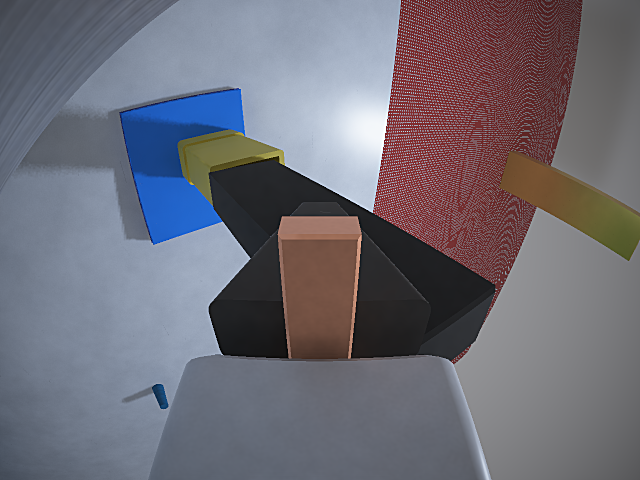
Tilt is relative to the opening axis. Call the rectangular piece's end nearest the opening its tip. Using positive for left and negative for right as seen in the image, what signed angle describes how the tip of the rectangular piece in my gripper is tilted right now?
-2.6°

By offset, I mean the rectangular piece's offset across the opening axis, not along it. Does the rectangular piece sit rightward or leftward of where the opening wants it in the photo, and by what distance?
Leftward, 5.7 mm

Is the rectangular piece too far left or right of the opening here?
left

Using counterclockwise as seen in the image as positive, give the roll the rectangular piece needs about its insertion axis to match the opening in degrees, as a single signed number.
2.4
